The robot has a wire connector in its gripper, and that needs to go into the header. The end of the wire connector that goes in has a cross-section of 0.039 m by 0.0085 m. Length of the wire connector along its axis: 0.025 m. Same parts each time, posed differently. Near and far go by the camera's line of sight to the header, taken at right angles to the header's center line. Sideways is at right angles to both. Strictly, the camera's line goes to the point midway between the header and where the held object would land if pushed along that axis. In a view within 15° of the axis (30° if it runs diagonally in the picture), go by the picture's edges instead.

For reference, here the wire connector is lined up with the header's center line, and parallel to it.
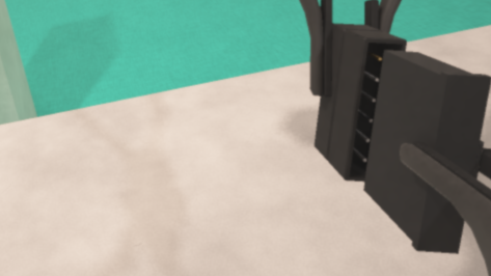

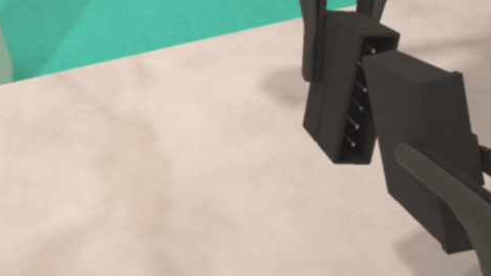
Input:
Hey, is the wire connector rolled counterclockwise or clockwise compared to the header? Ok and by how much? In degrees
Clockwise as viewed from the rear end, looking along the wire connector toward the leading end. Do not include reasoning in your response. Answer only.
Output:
Counterclockwise, 18°

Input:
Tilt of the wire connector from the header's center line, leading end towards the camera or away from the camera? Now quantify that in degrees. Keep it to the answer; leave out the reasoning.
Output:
Away, 7°
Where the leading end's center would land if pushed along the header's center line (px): [365, 101]

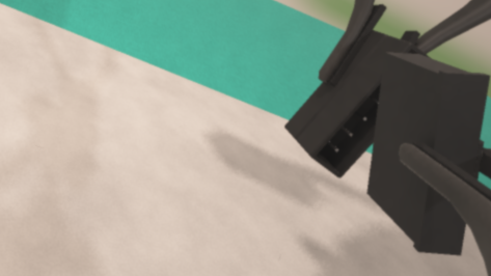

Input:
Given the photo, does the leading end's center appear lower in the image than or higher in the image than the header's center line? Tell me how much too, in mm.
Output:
Lower, 0.2 mm

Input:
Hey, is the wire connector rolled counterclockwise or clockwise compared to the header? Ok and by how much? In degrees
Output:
Counterclockwise, 34°

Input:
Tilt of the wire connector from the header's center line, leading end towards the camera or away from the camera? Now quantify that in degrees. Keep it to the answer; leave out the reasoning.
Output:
Away, 2°
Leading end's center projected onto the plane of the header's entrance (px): [374, 113]

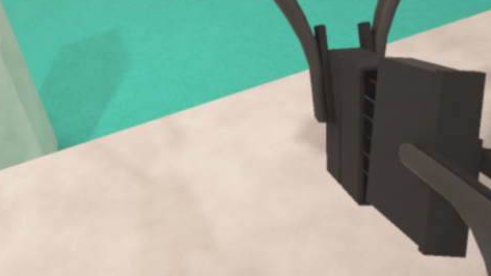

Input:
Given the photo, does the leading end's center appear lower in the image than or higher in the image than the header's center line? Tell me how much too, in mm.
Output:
Higher, 2.9 mm

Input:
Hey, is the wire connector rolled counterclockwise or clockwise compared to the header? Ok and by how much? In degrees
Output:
Clockwise, 7°
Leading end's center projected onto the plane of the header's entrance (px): [370, 117]
